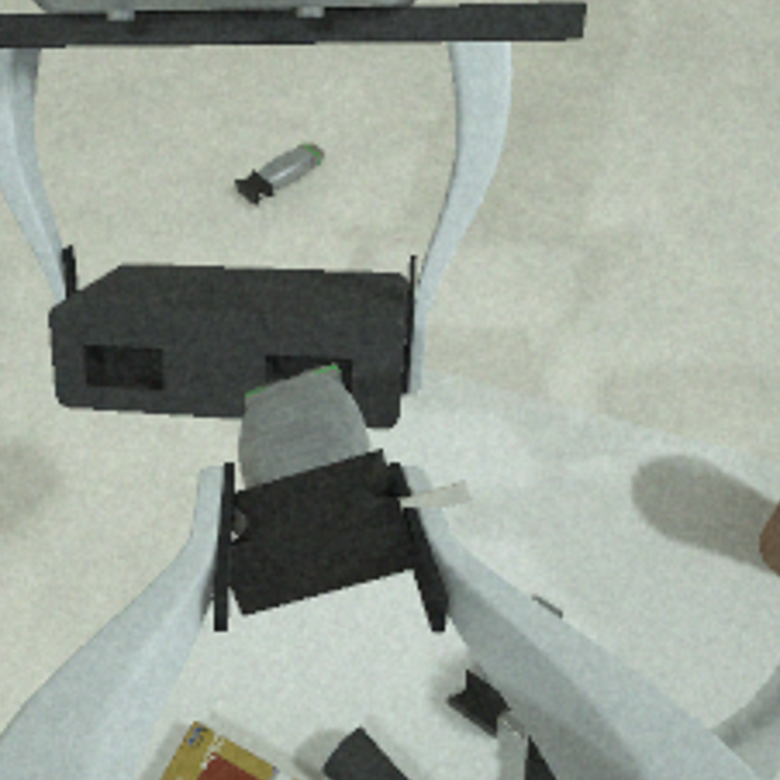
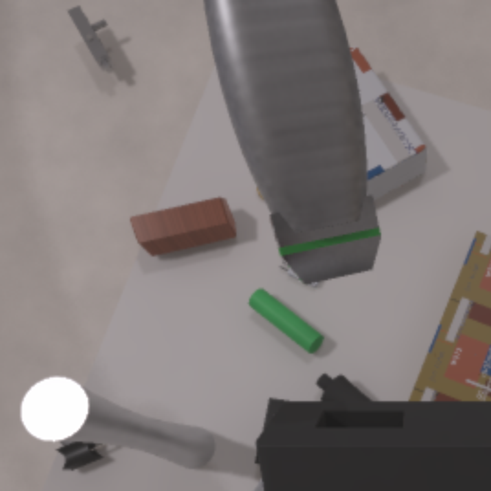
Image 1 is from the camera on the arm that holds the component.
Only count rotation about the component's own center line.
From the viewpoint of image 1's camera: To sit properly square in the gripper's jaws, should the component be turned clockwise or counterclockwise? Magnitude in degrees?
clockwise, 18.2 deg
